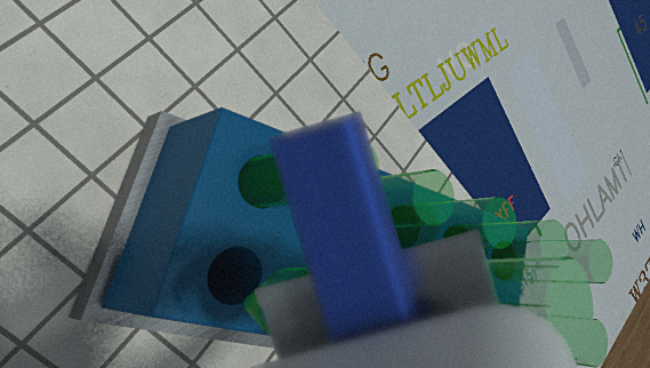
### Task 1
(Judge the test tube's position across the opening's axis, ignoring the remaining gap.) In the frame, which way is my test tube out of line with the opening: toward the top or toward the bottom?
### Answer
bottom

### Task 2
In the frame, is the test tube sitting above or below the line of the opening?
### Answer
Below

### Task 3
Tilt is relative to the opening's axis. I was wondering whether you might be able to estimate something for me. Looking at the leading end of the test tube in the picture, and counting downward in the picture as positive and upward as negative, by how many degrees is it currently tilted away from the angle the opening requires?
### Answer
+3°

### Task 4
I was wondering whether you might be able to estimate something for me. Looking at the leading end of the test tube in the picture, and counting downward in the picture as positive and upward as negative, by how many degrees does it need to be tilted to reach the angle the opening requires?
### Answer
-3°

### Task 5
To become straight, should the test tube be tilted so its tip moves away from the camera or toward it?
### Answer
It should be tilted so its tip moves away from the camera.

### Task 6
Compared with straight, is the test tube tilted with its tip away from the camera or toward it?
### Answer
It's tilted with its tip toward the camera.

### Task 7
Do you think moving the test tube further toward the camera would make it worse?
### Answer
Yes
